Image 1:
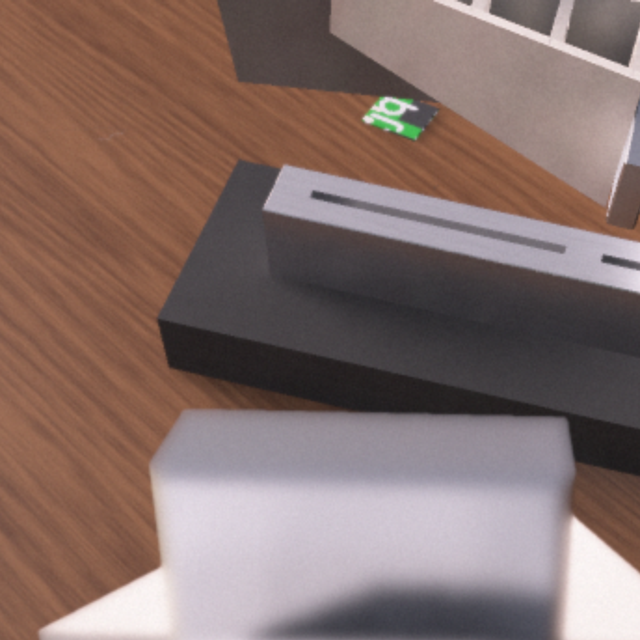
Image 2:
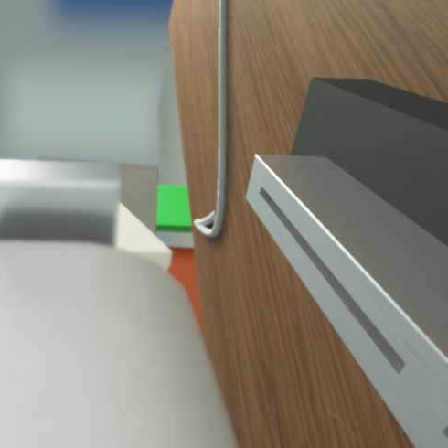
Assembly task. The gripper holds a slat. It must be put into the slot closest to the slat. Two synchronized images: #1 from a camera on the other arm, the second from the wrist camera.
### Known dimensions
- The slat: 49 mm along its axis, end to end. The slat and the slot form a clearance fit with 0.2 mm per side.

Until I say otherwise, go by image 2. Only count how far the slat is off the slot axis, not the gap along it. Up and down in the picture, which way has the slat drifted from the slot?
Up

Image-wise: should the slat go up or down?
Down

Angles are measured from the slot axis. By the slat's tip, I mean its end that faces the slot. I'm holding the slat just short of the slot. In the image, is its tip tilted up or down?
Down

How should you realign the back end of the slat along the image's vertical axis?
Tilt it down

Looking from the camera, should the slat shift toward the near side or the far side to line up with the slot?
Near side

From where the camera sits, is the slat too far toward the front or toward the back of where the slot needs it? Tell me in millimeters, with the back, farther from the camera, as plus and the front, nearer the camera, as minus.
+14.2 mm

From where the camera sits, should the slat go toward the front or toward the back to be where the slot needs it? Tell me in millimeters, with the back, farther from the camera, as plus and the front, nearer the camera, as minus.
-14.2 mm

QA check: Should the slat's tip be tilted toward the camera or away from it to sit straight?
The tip should be tilted 6.3° away from the camera.

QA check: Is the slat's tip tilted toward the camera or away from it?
The tip is tilted 6.3° toward the camera.

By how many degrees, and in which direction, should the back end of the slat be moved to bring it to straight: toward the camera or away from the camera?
6.3°, toward the camera
